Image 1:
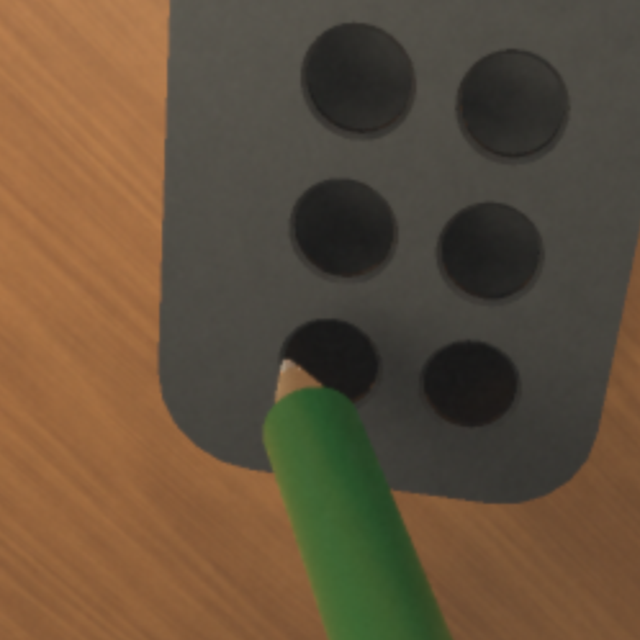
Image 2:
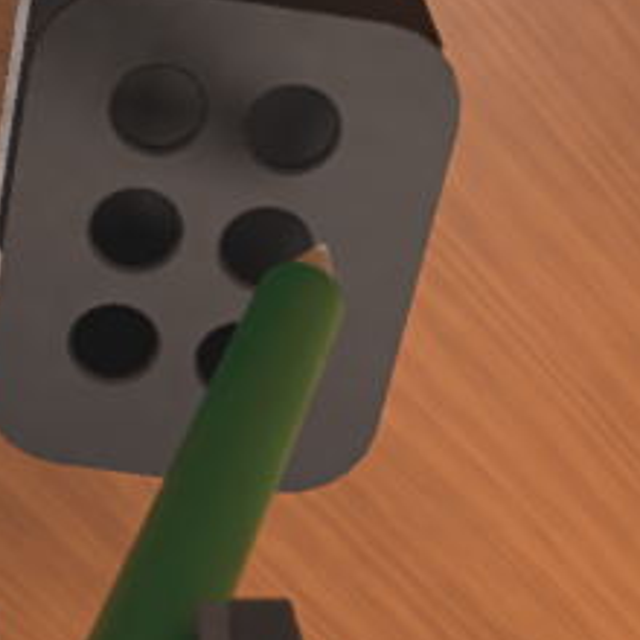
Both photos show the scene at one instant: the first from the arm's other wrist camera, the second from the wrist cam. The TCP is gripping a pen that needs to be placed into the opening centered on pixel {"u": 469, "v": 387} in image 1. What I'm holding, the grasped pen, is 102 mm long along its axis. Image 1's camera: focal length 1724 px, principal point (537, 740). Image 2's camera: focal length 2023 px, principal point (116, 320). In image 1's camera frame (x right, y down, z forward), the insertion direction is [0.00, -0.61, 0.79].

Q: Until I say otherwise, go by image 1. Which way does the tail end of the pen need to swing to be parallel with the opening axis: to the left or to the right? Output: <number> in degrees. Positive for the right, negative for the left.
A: -16

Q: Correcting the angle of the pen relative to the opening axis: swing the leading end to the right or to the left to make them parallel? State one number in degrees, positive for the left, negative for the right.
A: -16
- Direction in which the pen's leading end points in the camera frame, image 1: [-0.28, -0.62, 0.74]
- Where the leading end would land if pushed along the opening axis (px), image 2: (310, 189)
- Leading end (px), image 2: (323, 247)
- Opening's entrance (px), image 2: (158, 110)

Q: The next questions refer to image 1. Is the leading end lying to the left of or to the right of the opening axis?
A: Left
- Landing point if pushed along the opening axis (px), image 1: (302, 303)
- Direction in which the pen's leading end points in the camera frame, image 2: [0.27, -0.44, 0.86]
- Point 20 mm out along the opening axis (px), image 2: (164, 191)
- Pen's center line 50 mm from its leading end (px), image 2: (216, 493)
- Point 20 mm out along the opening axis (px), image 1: (464, 481)

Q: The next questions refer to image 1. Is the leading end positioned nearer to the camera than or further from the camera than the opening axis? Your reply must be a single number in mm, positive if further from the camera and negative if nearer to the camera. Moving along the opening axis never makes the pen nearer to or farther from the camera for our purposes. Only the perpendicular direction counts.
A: -6

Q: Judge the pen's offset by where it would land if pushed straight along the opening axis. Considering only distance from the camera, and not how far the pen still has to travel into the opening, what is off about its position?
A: It is too close to the camera
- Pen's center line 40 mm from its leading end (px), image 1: (373, 595)
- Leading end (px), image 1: (287, 363)
